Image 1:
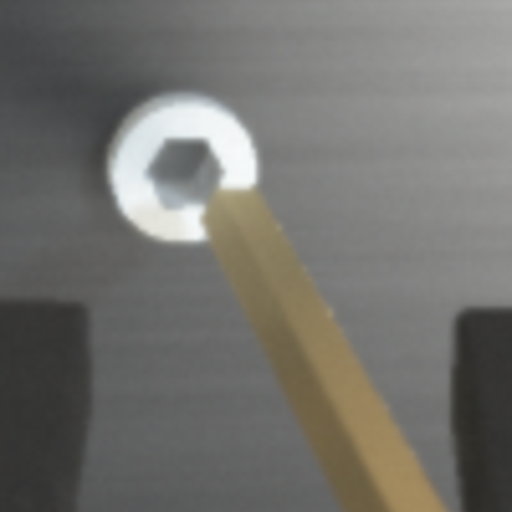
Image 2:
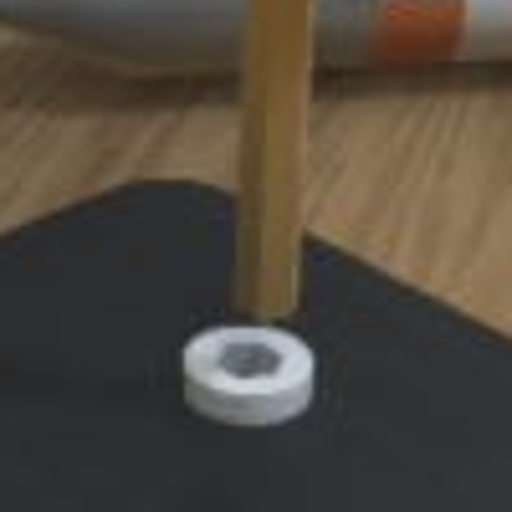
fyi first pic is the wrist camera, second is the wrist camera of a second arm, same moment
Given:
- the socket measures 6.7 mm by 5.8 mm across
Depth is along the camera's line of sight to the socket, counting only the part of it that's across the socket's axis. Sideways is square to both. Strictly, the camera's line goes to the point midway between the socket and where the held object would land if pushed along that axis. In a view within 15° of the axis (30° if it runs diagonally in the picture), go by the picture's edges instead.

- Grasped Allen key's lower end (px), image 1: (235, 216)
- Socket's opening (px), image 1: (185, 173)
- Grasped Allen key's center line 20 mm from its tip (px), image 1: (286, 312)
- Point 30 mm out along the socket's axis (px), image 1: (255, 313)
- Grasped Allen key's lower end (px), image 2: (265, 306)
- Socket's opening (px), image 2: (248, 360)
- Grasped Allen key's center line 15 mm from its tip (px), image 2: (273, 147)
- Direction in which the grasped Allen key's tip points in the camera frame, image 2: [-0.03, 0.81, 0.58]
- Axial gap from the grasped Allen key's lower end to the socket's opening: 0.007 m
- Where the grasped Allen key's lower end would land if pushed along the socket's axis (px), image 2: (261, 377)
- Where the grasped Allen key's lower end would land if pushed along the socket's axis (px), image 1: (219, 186)
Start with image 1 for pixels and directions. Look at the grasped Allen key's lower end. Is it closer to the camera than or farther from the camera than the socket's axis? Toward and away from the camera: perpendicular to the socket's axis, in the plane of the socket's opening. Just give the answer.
Farther
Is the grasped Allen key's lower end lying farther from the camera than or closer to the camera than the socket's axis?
Farther
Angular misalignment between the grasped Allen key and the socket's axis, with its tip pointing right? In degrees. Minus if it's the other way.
0
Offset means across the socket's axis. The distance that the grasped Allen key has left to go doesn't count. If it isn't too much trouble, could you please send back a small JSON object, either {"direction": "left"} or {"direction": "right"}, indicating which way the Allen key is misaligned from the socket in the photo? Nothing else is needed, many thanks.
{"direction": "right"}
